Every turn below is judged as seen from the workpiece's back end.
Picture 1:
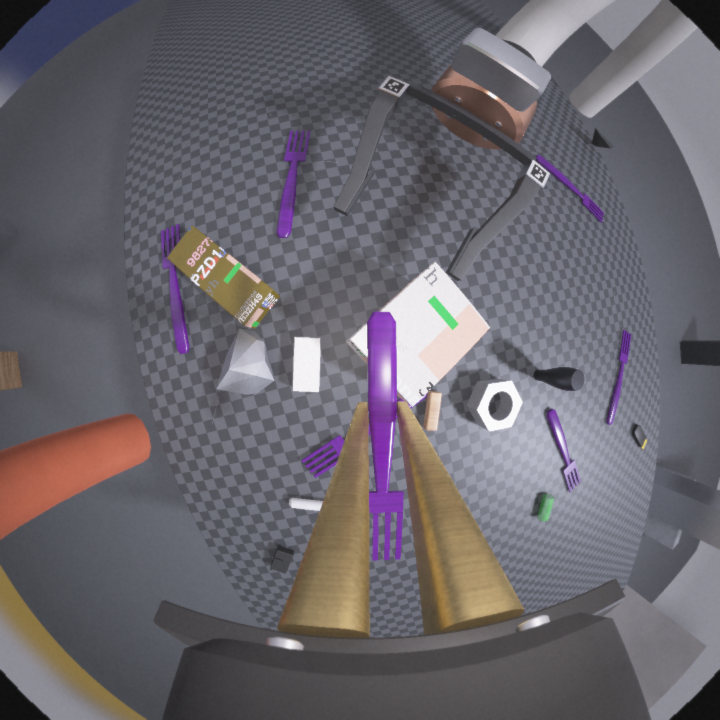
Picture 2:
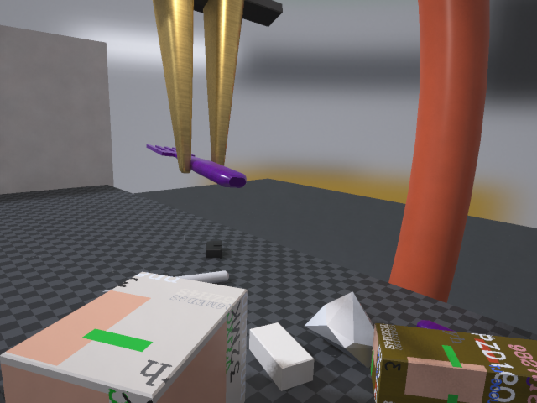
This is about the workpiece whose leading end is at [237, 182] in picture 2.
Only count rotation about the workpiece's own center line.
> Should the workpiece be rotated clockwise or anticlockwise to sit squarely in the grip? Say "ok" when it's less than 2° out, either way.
ok
